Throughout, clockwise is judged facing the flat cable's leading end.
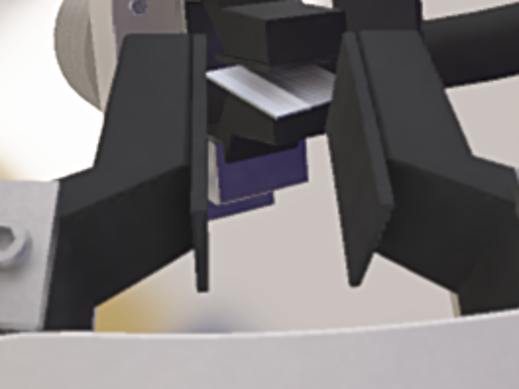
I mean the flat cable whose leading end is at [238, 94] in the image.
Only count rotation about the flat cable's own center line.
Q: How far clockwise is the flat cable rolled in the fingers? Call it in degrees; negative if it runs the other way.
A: +18.2
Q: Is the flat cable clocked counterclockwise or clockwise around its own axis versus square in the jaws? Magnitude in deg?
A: 18.2° clockwise
